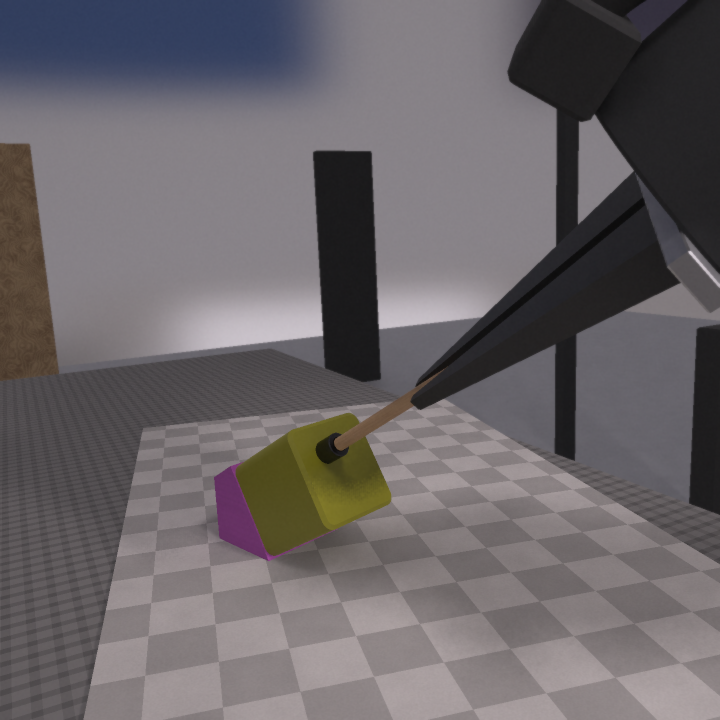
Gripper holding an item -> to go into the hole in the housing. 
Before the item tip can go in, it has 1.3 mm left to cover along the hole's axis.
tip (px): (339, 444)
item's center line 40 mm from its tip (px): (401, 405)
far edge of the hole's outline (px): (344, 441)
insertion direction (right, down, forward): [-0.60, 0.42, 0.68]
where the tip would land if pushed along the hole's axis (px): (337, 445)

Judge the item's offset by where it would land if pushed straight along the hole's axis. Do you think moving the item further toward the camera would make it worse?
Yes

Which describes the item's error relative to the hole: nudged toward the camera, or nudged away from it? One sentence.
It's nudged toward the camera.

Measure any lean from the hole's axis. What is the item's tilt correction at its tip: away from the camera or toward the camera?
The tip needs 3.2° away from the camera.

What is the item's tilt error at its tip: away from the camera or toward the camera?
The tip is off by 3.2° toward the camera.
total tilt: 3.4°
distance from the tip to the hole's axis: 1.4 mm
